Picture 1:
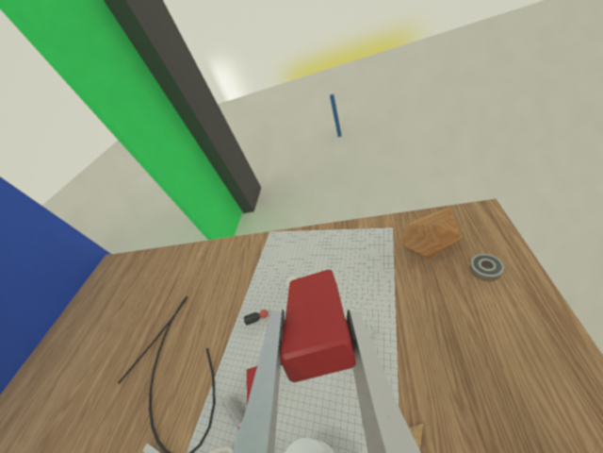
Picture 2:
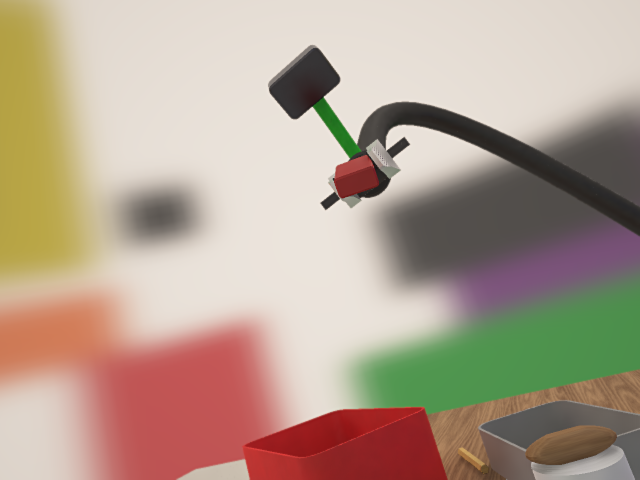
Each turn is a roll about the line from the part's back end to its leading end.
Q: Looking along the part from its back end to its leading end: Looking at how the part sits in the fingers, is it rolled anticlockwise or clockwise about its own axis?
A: Anticlockwise
